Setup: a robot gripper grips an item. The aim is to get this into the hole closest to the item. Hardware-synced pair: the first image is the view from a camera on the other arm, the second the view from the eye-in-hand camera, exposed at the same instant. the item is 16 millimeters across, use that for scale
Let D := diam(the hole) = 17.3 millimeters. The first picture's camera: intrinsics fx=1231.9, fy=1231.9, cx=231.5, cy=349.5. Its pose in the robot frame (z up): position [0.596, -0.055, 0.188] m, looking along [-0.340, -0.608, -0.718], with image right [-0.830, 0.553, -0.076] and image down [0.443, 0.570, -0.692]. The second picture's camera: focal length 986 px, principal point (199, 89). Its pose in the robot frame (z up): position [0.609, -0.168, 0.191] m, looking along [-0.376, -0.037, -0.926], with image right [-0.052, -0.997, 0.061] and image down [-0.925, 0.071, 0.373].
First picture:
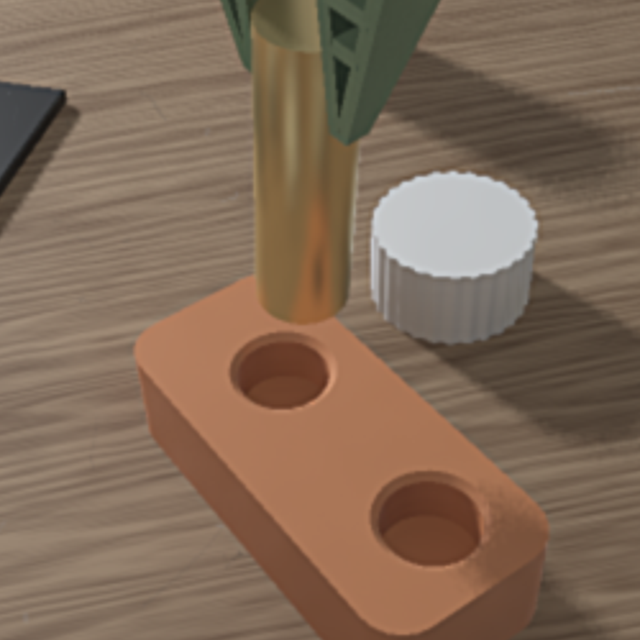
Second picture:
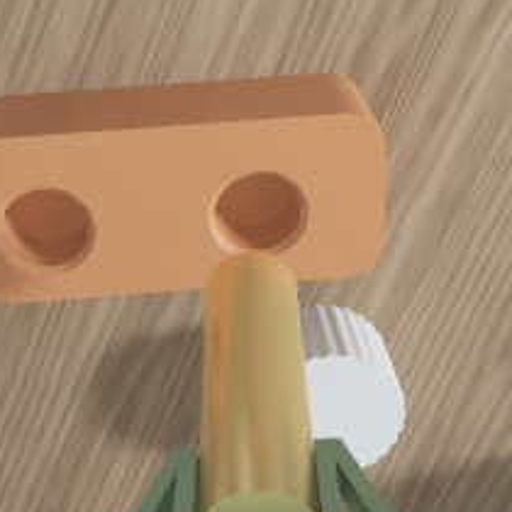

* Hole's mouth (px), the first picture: (283, 369)
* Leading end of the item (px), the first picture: (302, 289)
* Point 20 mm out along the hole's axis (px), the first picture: (277, 291)
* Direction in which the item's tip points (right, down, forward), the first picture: [0.03, 0.64, 0.77]
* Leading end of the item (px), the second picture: (251, 291)
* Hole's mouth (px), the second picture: (258, 215)
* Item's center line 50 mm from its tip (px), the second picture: (259, 509)
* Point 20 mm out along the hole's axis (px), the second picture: (271, 271)
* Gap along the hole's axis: 0.0219 m
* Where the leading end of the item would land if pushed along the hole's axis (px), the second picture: (239, 228)
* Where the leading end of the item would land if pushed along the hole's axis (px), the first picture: (306, 376)
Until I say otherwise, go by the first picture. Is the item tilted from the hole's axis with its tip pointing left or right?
Left
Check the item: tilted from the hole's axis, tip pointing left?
Yes
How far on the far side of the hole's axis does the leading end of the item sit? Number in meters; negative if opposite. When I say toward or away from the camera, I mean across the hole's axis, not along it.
-0.0019
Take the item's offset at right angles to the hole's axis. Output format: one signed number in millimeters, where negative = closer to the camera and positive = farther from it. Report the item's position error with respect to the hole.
-1.9
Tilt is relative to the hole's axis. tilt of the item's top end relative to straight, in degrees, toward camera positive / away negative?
+4.3°
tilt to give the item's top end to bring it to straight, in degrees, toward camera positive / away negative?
-4.3°
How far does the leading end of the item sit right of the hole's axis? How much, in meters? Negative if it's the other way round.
+0.0043
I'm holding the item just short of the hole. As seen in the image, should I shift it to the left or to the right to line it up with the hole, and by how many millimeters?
To the left, 4.3 mm
